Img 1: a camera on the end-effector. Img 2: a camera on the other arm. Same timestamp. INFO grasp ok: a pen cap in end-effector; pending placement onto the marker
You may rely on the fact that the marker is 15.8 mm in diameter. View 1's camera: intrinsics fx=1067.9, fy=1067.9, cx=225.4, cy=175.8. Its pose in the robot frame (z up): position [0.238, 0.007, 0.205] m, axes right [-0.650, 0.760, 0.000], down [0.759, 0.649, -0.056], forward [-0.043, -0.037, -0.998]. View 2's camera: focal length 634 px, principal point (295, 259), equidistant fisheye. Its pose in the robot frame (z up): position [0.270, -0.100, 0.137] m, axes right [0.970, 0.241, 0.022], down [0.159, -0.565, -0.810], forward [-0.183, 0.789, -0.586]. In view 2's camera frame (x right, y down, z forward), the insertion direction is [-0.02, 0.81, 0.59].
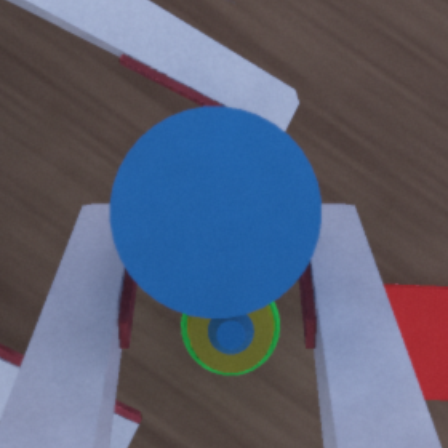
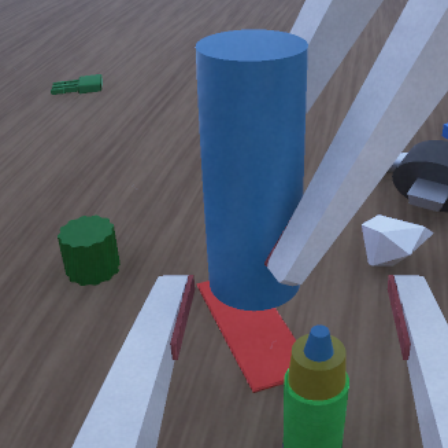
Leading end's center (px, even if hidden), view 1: (219, 220)
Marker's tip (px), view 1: (231, 334)
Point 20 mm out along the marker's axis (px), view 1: (231, 347)
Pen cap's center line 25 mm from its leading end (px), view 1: (217, 217)
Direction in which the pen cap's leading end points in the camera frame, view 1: [0.00, 0.06, 1.00]
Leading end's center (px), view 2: (254, 282)
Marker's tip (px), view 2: (320, 331)
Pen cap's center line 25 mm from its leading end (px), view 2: (253, 181)
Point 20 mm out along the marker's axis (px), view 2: (323, 267)
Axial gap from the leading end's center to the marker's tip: 23.0 mm
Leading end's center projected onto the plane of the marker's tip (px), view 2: (256, 357)
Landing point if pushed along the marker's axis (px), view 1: (220, 222)
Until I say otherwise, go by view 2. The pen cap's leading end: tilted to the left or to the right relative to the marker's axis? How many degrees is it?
0 degrees
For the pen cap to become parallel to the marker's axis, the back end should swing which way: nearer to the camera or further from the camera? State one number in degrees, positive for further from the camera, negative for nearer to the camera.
0
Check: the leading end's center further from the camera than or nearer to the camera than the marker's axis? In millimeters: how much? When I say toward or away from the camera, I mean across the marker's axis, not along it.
Nearer, 9.9 mm
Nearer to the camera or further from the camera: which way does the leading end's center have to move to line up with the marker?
Further
